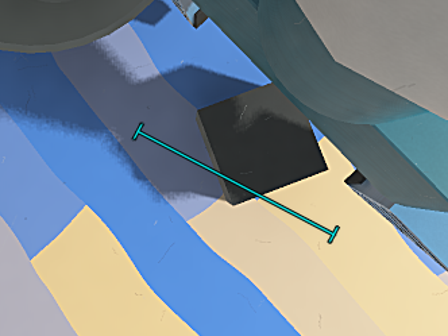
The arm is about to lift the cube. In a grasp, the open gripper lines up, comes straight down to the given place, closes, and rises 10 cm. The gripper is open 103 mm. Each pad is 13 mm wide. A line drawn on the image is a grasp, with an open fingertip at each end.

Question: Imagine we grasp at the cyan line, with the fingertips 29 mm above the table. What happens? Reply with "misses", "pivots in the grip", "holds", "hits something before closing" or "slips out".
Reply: slips out
